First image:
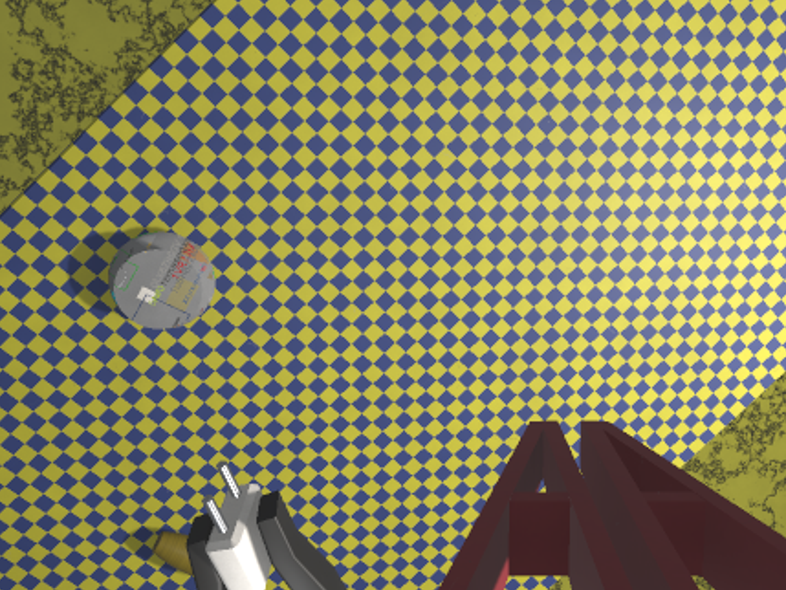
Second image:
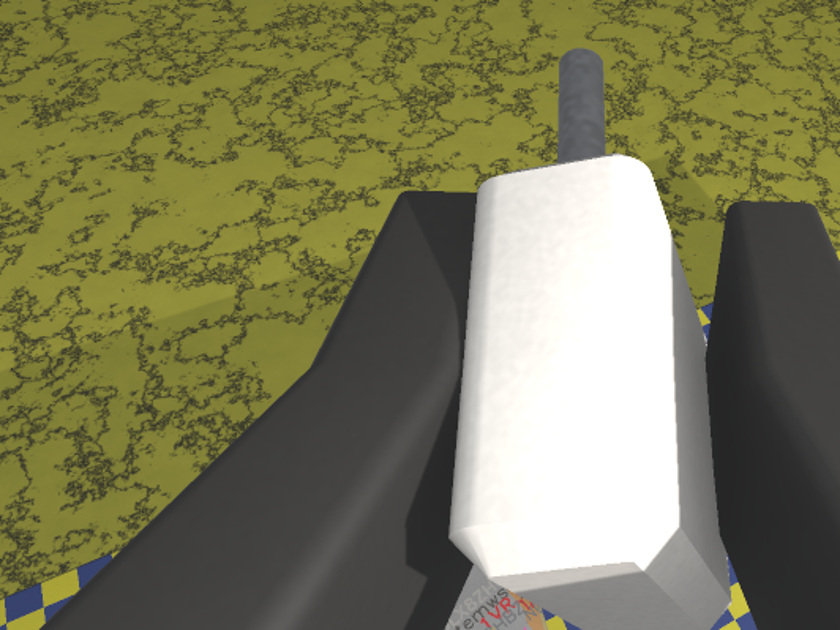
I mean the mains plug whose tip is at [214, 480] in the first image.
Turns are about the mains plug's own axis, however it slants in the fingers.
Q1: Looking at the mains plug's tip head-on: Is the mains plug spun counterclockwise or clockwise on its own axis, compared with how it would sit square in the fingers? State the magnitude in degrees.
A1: 15° clockwise
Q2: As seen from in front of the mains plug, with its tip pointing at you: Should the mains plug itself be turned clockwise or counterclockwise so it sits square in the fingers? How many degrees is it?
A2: 15° counterclockwise
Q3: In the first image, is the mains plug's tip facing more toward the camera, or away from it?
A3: Toward
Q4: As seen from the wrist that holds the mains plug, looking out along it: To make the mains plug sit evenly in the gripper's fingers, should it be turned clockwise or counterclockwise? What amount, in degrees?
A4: 15° clockwise
